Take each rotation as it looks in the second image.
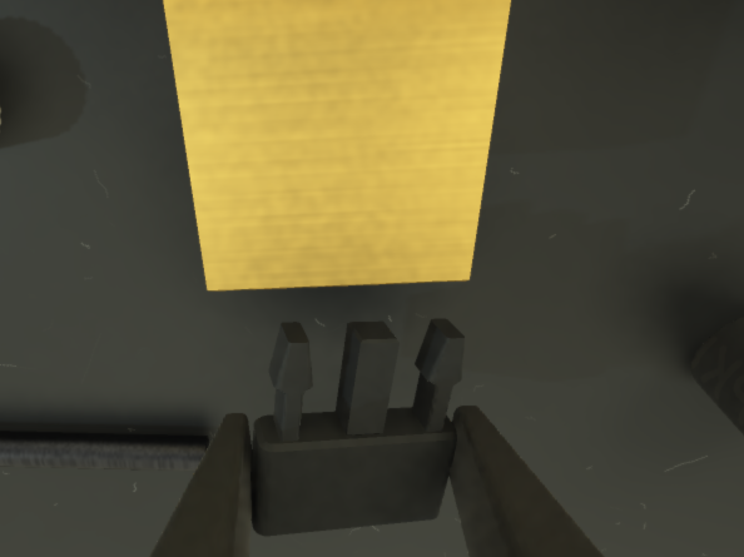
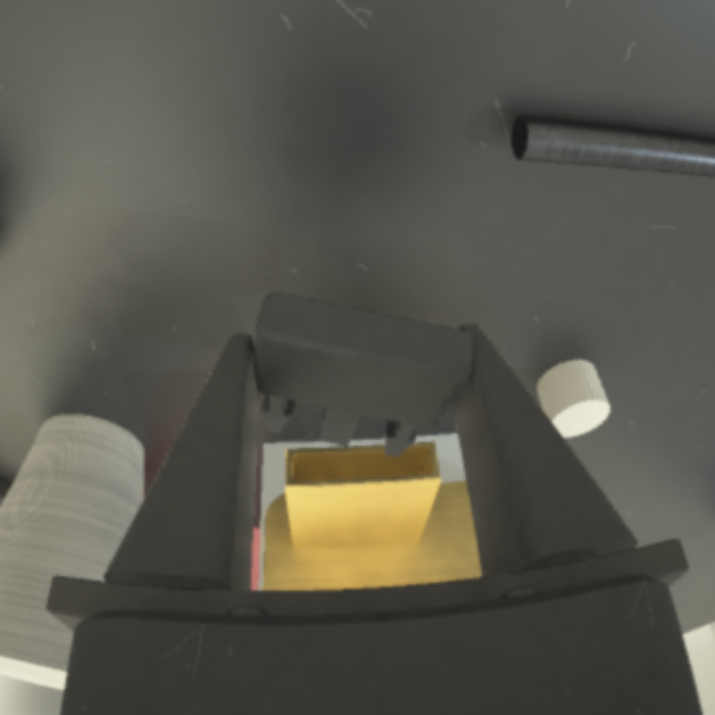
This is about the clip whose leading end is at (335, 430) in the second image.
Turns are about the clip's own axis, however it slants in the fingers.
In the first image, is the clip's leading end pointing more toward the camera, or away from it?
toward

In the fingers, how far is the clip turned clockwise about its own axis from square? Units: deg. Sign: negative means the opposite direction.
12
